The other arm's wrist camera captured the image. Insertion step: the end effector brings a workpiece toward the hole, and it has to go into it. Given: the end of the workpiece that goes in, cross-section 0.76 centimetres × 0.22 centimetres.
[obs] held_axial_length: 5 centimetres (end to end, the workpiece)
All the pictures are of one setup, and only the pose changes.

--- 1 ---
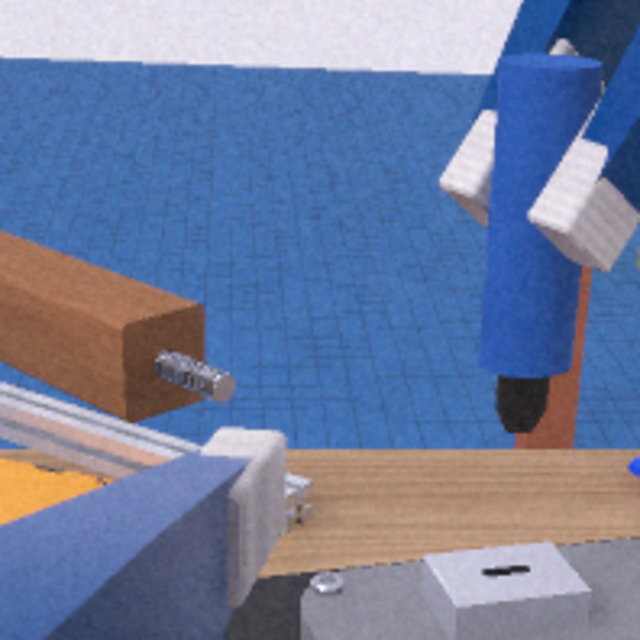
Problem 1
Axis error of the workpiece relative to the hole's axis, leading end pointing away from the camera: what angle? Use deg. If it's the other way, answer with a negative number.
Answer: 0.0
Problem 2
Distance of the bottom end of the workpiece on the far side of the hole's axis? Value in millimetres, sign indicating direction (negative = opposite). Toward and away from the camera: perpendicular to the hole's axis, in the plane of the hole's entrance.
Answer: -3.7
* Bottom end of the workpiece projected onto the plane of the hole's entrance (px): [506, 582]

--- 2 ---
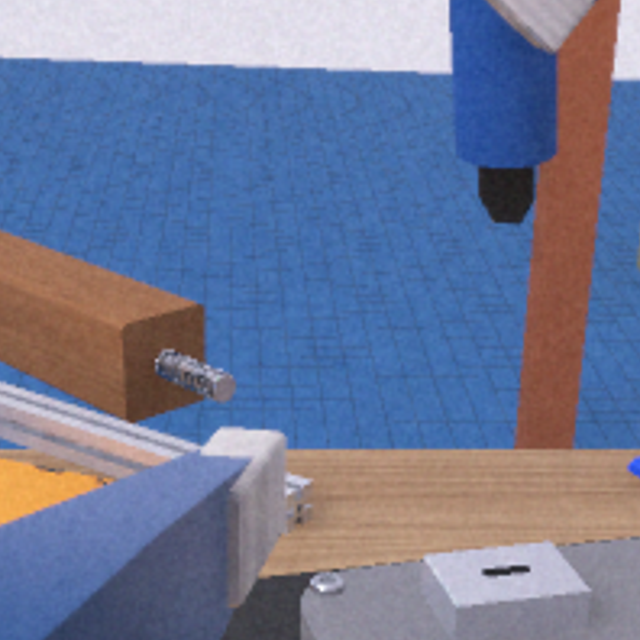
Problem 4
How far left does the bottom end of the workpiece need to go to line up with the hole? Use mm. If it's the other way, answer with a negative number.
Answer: -3.9
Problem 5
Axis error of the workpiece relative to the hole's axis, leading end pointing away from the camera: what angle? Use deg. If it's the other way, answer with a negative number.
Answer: 12.6
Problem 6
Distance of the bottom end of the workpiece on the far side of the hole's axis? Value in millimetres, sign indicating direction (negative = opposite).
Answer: -1.3
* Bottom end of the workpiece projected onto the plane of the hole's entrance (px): [480, 572]

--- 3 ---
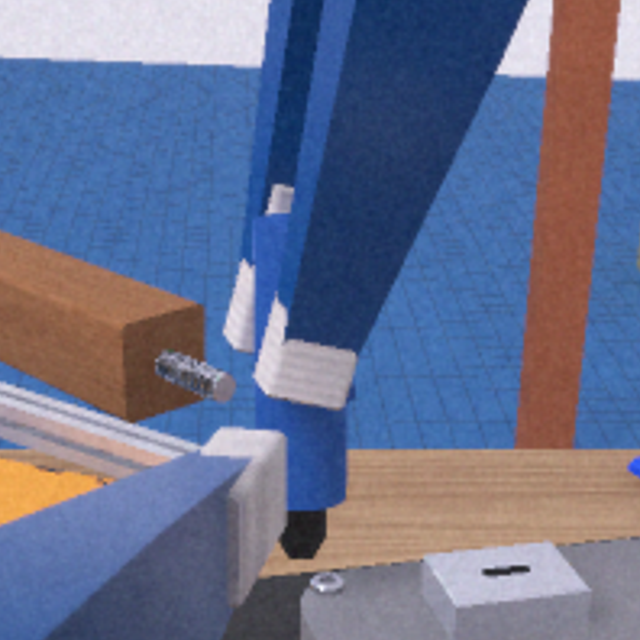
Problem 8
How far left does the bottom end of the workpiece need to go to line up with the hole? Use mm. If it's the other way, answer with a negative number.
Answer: -31.1
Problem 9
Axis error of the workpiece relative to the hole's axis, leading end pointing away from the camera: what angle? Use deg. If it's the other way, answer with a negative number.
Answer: -1.0
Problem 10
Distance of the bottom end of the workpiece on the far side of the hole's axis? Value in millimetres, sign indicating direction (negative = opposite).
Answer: -2.1
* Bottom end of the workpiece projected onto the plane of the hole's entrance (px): [300, 567]

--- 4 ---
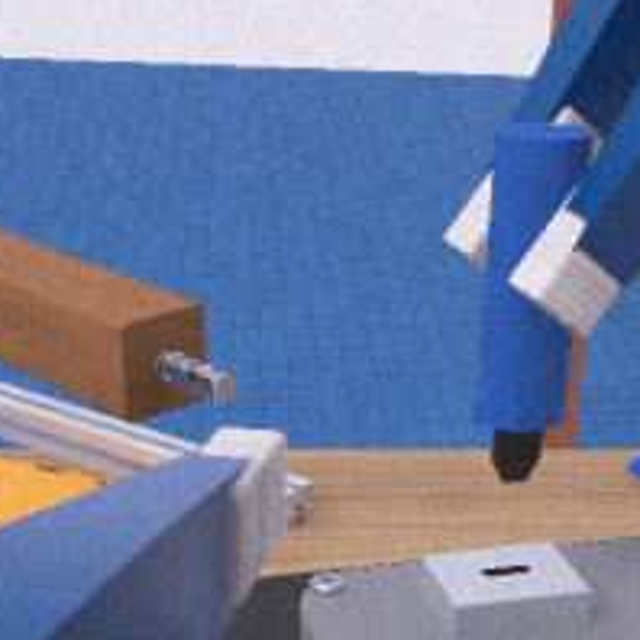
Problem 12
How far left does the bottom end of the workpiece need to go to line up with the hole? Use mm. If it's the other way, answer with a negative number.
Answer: 0.0
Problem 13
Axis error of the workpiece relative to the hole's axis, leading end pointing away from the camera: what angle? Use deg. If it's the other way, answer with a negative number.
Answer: 0.0
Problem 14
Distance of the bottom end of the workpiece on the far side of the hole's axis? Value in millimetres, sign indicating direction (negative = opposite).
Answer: 0.0
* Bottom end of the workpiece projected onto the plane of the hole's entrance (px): [506, 570]
